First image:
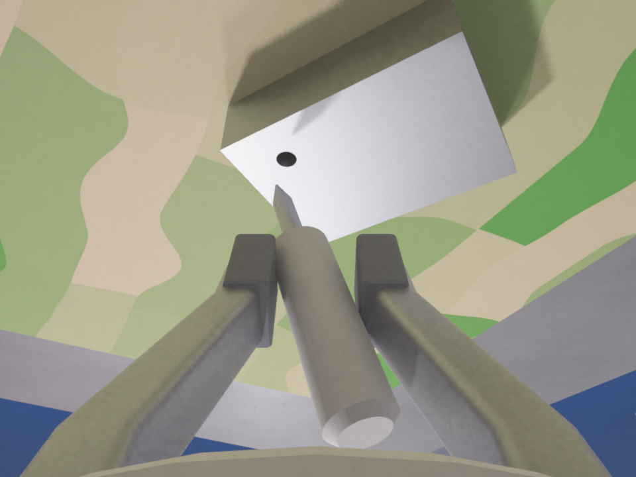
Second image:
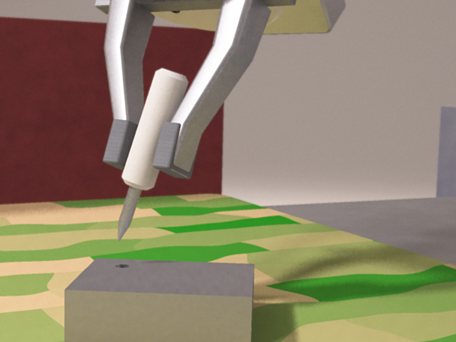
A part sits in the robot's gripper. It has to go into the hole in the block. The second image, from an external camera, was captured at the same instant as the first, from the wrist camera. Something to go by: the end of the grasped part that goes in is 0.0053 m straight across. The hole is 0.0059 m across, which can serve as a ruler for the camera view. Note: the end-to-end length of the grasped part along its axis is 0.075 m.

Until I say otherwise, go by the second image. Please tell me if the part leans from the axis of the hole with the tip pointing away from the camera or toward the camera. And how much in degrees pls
Away, 3°
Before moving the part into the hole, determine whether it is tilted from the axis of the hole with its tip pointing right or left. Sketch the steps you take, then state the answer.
Tip at [118, 240]
50 mm back along its center line: [155, 129]
If it were straight, that would be at [119, 122]
The difference has a component of 35.7 px right
At about 2.43 px/mm, that's 35.7 / 2.43 = 14.7 mm
Its rear end leans asin(14.7 / 50) = 17° that way, so its tip points left
Final answer: Left
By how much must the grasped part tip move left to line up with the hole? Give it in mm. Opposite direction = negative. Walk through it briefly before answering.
Tip at [118, 240], hole at [122, 266]
Gap along the axis ≈ 10.5 mm
Pushed straight in, it lands at [118, 265]
Its miss has a component of 4.2 px left
Scale that way ≈ 2.39 px/mm
Offset = 4.2 / 2.39 = 1.8 mm
Final answer: -1.8
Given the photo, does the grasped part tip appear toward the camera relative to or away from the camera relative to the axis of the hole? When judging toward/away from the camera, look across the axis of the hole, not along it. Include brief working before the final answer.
The second image: tip at [118, 240], hole at [122, 266]
The first image: tip at [276, 185], hole at [286, 159]
Let g be the gap along the axis, d the offset away from the second image's camera, and s the offset to the right in the second image
s ≈ -1.8 mm
In the second image it looks 10.5 mm out along the axis: 0.97 g + 0.24 d = 10.5
In the first image it looks -2.3 mm across the axis (right is positive): -0.73 d + 0.69 s = -2.3
Solving: g = 10.5 mm, d = 1.4 mm
Final answer: Away
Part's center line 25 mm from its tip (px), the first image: [297, 244]
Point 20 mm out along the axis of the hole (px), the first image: [283, 211]
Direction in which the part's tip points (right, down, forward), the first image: [-0.26, -0.64, 0.73]
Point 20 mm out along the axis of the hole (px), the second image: [122, 219]
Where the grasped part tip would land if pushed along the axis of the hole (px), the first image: [278, 159]
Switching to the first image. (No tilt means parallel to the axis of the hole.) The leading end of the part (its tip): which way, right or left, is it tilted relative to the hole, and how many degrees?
Left, 14°
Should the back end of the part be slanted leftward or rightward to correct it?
It should be slanted leftward.
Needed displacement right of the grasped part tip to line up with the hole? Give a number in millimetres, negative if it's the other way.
2.3
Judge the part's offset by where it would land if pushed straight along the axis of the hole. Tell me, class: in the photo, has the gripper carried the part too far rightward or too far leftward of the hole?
It has carried it too far leftward.
